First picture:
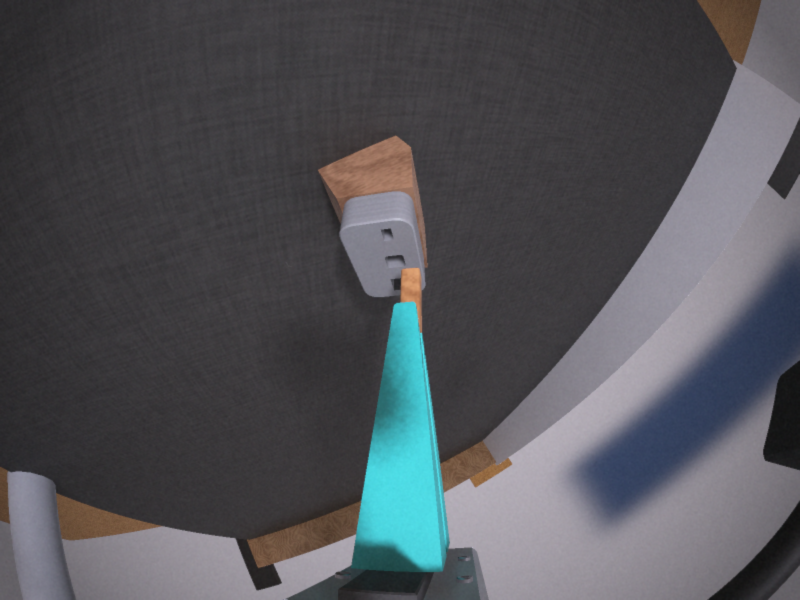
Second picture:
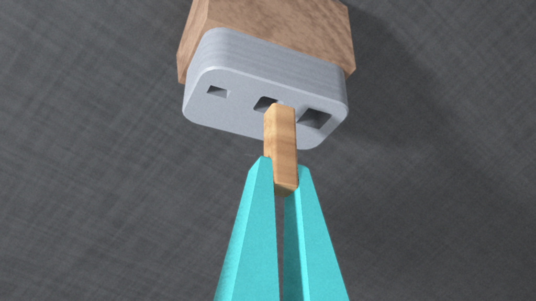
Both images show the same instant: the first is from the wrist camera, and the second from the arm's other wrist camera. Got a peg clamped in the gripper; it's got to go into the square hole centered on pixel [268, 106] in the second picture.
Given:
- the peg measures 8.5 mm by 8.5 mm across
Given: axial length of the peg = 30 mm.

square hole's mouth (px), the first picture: [395, 261]
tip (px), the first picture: [411, 273]
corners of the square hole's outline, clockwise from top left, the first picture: [384, 256], [403, 254], [406, 266], [388, 268]
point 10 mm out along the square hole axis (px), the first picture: [395, 278]
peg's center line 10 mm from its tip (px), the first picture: [411, 291]
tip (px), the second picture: [279, 111]
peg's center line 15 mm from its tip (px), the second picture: [280, 149]
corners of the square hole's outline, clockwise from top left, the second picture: [261, 95], [285, 102], [274, 116], [251, 109]
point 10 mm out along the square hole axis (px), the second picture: [268, 128]
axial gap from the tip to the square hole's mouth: 7.5 mm
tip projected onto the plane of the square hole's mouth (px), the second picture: [278, 94]
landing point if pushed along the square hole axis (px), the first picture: [411, 260]
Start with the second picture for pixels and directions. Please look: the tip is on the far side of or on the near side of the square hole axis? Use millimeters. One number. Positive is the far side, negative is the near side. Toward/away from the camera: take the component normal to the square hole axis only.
-6.5
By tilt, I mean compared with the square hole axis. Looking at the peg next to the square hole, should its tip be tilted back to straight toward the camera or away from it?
Its tip should be tilted back away from the camera.
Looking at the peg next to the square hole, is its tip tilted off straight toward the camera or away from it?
Its tip is tilted off toward the camera.
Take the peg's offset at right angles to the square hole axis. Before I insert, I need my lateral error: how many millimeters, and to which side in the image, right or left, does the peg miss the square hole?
3.8 mm, right
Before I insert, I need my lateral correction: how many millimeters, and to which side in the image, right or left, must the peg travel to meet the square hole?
3.8 mm, left
